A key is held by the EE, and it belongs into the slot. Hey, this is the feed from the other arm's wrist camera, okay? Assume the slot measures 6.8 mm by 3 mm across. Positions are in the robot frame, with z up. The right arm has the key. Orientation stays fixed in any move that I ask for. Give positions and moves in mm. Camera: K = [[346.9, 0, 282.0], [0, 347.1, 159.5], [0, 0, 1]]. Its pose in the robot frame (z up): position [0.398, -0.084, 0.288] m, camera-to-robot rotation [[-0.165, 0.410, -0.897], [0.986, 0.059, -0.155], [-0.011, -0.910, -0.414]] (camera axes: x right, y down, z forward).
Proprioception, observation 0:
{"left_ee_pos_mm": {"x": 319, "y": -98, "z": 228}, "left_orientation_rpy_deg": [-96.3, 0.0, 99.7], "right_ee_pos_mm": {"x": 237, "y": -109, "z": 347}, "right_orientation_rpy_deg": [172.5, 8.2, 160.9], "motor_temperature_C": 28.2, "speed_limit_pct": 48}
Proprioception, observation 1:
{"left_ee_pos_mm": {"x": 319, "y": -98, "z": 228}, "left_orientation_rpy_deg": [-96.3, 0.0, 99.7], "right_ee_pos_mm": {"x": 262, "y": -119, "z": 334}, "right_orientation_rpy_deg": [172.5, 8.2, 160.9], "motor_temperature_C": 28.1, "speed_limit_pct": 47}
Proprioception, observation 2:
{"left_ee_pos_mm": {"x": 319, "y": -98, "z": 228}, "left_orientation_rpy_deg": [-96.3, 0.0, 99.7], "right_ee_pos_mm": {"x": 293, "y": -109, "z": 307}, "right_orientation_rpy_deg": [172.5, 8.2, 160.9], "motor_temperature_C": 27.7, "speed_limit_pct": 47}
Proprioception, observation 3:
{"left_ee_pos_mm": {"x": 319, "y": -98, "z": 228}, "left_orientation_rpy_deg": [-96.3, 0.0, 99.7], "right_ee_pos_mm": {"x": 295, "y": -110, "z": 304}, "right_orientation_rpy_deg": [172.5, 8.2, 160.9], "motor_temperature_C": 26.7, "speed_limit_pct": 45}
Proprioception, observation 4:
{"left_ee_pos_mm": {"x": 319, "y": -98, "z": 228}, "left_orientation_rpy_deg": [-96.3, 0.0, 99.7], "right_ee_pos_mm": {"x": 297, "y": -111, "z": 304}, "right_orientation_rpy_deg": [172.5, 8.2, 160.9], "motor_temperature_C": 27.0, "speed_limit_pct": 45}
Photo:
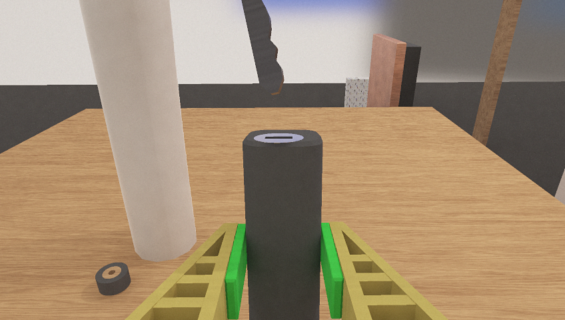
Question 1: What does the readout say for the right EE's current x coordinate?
297 mm
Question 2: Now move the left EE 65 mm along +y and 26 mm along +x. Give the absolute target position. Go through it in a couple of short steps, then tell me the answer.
Now at {"x": 319, "y": -98, "z": 228}
Move by {"x": 26, "y": 65, "z": 0}
x: 319 + 26 = 345
y: -98 + 65 = -33
z: 228 + 0 = 228
=> {"x": 345, "y": -33, "z": 228}
